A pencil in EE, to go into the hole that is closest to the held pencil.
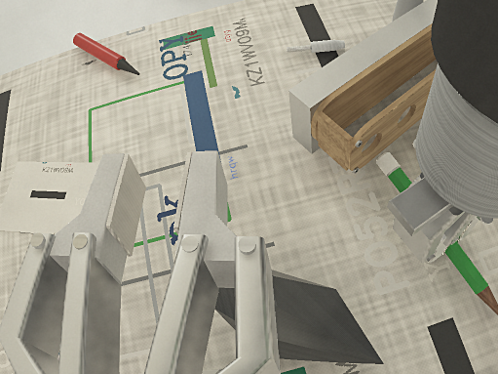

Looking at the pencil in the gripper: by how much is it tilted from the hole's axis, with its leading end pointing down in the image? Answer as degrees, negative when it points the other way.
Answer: -11.2
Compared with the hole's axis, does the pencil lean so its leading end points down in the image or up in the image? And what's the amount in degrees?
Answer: up, 11.2°
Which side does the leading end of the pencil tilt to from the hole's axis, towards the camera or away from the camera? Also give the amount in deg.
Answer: towards, 5.3°
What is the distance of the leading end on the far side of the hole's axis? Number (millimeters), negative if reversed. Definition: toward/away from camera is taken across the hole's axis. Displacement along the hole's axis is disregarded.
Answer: -0.8
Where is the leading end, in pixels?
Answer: [382, 156]
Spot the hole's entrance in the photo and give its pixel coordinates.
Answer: [371, 144]
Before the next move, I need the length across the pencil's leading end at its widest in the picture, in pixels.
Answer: 14 px
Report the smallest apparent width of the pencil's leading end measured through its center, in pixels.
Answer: 3 px
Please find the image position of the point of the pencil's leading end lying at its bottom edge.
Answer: [376, 160]
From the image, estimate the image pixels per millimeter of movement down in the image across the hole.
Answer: 1.8
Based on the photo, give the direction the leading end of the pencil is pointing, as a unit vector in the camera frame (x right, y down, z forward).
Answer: [-0.57, -0.78, 0.25]
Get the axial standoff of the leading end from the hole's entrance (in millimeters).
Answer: 9.4 mm
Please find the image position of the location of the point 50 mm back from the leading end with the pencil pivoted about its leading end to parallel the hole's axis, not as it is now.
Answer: [449, 215]
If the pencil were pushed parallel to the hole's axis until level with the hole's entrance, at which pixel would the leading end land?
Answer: [369, 146]
